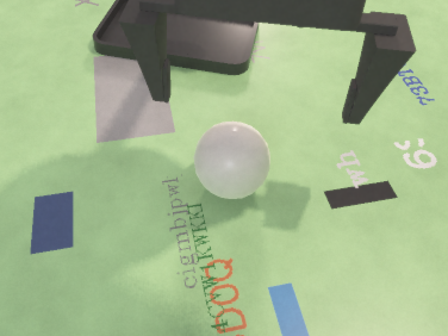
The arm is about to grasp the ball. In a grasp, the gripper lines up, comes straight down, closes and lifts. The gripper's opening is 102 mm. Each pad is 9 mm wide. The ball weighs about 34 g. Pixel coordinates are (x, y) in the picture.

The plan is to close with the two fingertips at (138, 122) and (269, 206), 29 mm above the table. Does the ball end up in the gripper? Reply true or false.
false
